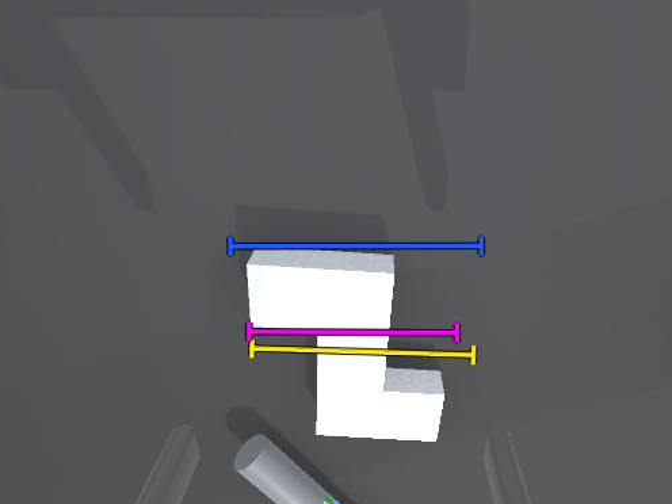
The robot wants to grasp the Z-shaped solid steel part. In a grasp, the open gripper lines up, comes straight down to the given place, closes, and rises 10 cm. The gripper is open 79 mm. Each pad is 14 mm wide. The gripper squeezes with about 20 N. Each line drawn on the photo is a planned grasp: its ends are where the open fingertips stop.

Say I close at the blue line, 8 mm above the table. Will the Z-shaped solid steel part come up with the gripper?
No.
